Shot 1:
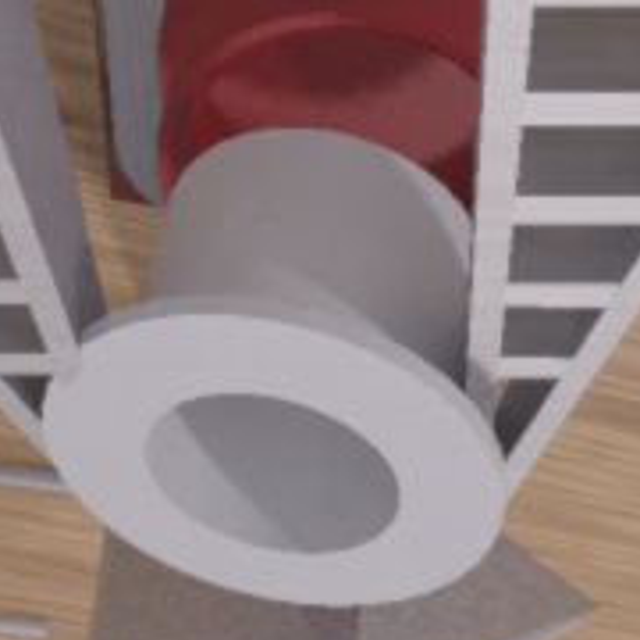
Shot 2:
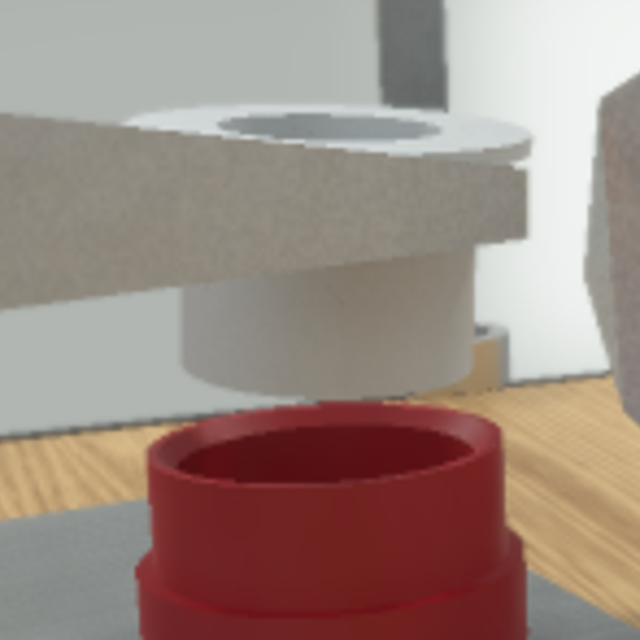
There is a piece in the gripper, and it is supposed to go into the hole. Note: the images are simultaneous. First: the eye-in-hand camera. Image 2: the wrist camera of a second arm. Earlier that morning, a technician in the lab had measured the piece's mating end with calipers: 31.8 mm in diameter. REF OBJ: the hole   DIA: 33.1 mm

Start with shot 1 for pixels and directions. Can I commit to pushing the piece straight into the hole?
No. Tilt the piece's back end 4° to the right and 2° toward the viewer, pivoting on its leading end. Move the piece 1.7 mm to the right. Then push it straight in.
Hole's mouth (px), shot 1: [352, 190]
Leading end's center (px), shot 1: [325, 260]
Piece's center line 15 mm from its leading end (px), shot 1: [295, 385]
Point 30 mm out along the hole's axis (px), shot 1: [317, 434]
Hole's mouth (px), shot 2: [325, 441]
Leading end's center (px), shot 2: [327, 362]
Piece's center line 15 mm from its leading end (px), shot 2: [329, 226]
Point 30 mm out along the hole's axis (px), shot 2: [310, 170]
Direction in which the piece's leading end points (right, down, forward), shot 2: [-0.03, 0.97, 0.25]
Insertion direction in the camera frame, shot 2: [0.04, 0.98, 0.20]
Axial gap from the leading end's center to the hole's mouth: 9.2 mm
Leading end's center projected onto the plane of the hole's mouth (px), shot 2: [332, 443]
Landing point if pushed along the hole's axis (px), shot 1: [335, 189]
